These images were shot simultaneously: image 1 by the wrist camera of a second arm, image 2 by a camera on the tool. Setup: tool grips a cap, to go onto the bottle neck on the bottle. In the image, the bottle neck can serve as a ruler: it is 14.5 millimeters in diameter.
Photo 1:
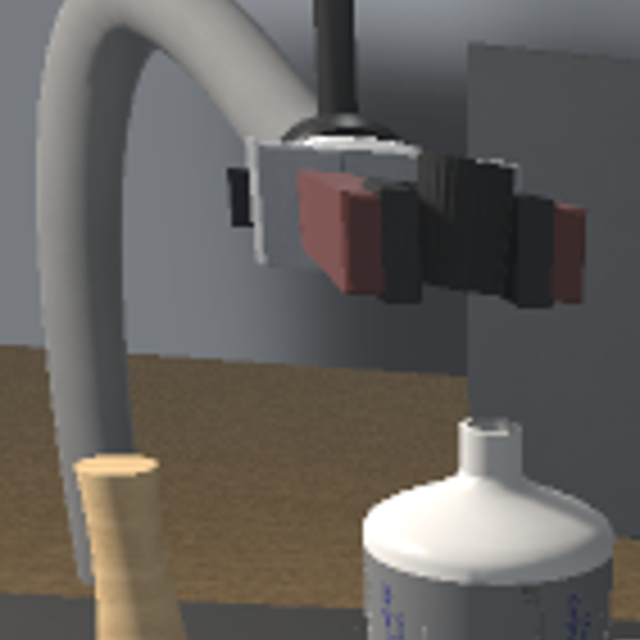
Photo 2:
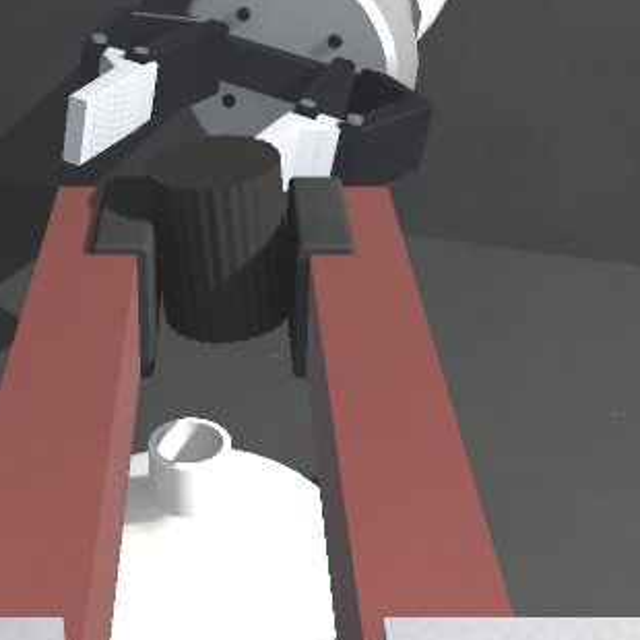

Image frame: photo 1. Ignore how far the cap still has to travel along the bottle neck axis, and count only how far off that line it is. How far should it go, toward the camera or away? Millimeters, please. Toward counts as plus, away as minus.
+3.6 mm
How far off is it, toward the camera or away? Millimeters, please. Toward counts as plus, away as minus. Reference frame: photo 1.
-3.6 mm
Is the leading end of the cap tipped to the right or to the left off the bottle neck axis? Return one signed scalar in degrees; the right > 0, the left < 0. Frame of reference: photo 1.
-6
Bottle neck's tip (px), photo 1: (491, 425)
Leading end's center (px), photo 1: (457, 285)
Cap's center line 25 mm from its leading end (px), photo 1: (467, 162)
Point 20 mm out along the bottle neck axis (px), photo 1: (492, 336)
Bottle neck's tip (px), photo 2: (189, 442)
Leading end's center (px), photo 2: (228, 309)
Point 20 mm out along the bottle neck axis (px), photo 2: (188, 344)
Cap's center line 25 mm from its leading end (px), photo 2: (212, 165)
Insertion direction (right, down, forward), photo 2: [0.00, 0.90, 0.43]
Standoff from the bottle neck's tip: 30.0 mm
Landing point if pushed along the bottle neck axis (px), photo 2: (228, 461)
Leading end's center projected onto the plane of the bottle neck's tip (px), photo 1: (458, 420)
